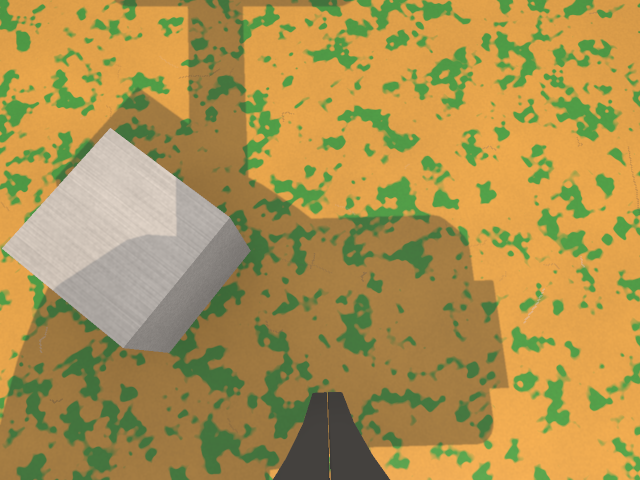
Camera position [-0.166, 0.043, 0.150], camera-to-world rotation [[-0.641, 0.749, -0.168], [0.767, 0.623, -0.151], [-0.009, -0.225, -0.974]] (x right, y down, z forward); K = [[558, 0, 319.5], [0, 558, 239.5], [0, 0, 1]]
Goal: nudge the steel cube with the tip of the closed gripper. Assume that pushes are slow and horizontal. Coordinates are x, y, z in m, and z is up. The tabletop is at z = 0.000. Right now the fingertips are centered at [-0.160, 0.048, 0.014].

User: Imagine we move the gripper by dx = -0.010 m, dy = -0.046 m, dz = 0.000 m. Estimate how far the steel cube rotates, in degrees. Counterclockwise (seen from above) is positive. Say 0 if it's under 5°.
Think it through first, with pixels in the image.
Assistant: The push goes from [327, 402] to [212, 248].
In the image, it goes mostly up.
The center of mass is at [142, 249]. Projected to the push's height, it's at [146, 252].
The push's line passes right of the center of mass.
Pushing up, right of the center of mass, turns it counterclockwise.
Answer: 12

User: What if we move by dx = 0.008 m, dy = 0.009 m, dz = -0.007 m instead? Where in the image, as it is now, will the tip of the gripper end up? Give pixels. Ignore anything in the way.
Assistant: [335, 450]

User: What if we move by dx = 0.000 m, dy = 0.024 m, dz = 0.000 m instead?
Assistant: [407, 471]
